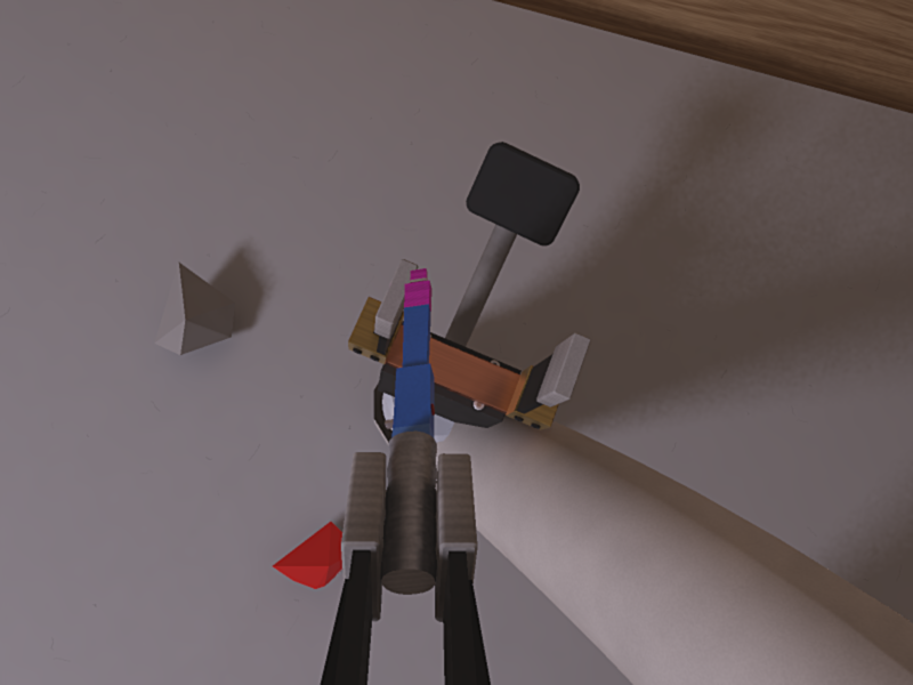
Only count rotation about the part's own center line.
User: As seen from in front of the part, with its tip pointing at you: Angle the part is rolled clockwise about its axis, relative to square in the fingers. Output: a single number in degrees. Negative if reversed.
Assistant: +13
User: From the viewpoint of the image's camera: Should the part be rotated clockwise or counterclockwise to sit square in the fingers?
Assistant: clockwise
